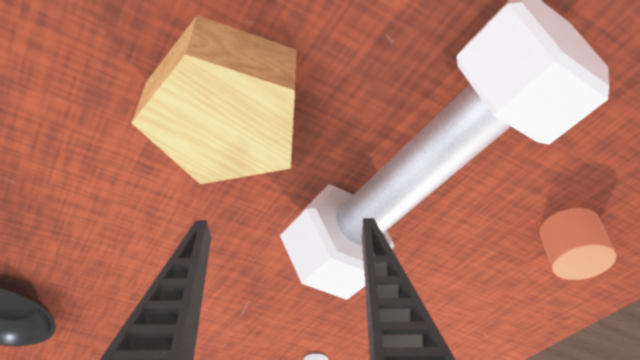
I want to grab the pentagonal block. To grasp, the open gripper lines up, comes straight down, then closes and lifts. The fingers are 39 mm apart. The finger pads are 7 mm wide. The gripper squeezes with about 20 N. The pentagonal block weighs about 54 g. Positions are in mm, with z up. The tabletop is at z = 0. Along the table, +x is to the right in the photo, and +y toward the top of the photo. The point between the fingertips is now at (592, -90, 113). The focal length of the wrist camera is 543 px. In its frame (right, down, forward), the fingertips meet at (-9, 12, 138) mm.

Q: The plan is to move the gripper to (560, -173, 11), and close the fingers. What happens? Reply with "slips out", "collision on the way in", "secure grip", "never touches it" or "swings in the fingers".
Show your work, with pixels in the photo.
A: Open fingertips: (196, 172) and (274, 171)
Their height above the table: 11 mm
Way in: clear.
Between the pads: nothing. They close 7 mm to the side of it.
Answer: never touches it

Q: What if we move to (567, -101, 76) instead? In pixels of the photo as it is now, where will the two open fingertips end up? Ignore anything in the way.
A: (151, 160) and (274, 158)

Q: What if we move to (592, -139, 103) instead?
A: (235, 297) and (352, 296)

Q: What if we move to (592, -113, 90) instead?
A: (230, 217) and (353, 215)

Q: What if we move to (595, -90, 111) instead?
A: (221, 223) and (372, 221)

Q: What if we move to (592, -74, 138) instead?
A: (181, 274) and (373, 271)

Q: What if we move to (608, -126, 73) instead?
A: (282, 204) and (392, 203)

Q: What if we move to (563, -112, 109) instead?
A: (120, 264) and (254, 263)

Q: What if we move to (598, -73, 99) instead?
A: (231, 144) and (386, 141)
